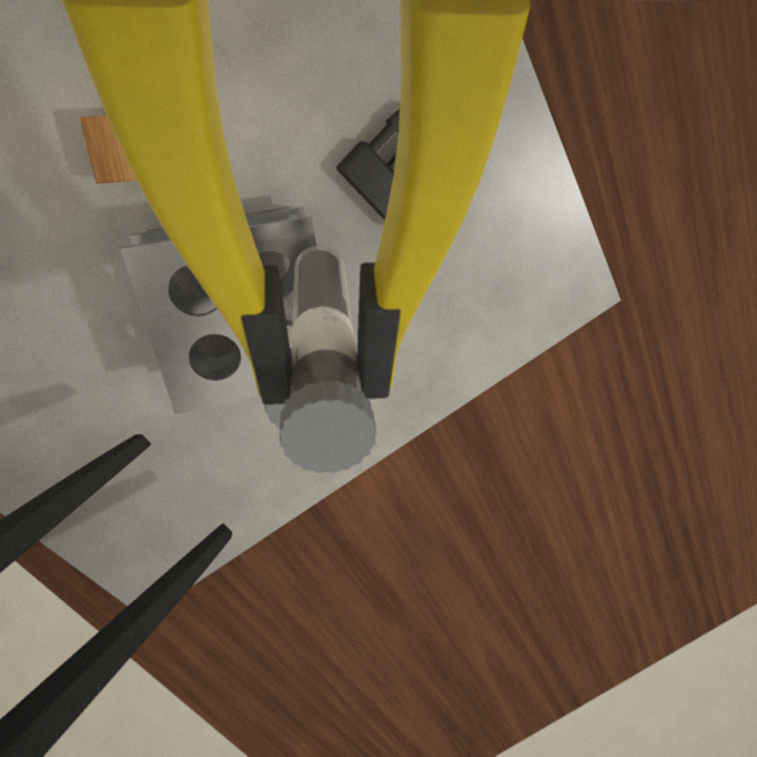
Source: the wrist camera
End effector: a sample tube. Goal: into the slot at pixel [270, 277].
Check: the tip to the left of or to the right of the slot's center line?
Right
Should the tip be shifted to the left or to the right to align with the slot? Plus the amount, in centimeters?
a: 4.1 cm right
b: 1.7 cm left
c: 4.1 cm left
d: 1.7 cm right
b
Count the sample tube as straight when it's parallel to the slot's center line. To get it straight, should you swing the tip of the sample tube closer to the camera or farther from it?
farther
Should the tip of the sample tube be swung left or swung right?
It should be swung left.
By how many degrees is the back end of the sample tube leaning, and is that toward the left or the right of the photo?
11°, toward the left.
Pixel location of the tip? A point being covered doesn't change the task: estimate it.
(319, 268)
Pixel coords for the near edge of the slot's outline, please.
(259, 253)
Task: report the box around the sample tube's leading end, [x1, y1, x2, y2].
[297, 247, 341, 288]
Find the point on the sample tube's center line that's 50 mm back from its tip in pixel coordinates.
(323, 341)
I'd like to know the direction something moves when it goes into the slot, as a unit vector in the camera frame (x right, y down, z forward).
[-0.26, -0.41, 0.87]
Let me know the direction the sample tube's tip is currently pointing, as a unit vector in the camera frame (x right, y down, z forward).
[-0.12, -0.57, 0.81]
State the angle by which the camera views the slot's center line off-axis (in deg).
15 degrees
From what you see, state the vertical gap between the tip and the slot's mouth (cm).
0.8 cm
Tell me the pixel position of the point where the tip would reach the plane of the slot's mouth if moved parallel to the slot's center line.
(316, 262)
